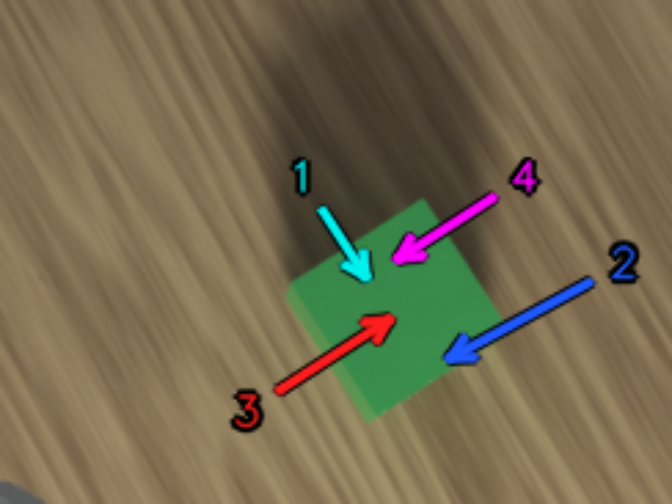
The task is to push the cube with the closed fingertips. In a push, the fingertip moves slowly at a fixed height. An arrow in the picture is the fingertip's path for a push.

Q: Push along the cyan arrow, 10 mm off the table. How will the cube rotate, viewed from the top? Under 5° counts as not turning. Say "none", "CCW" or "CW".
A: none
